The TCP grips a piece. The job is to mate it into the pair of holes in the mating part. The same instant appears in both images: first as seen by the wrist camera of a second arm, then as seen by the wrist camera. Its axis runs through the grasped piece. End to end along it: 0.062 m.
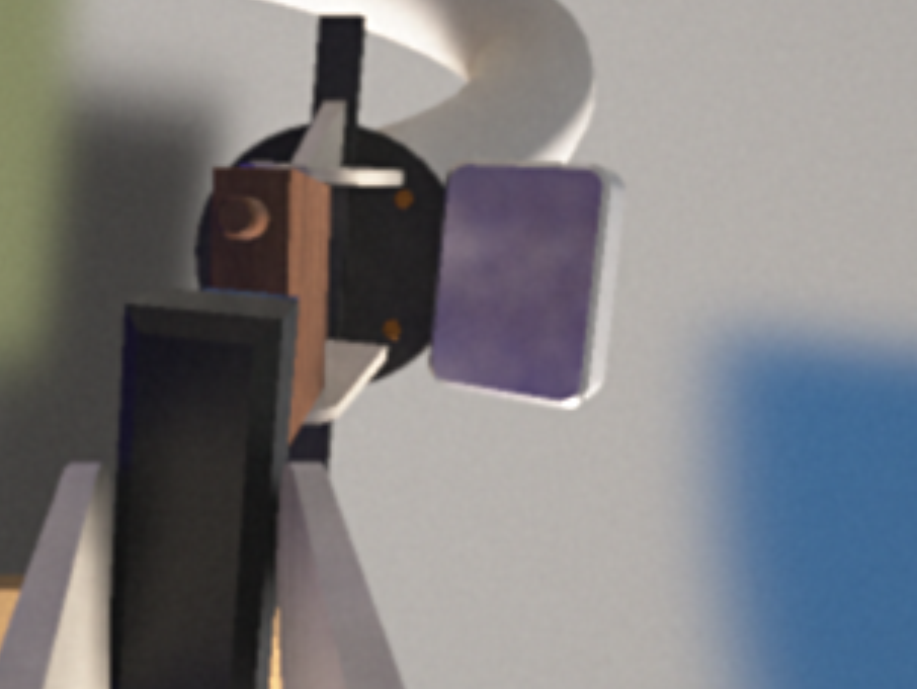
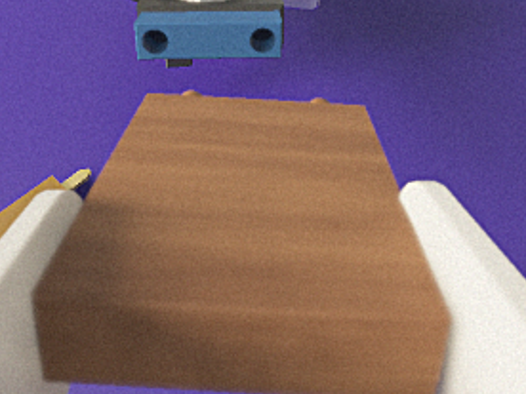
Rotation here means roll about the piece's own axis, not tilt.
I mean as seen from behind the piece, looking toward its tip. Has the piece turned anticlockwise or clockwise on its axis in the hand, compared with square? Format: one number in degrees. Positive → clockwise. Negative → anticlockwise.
3
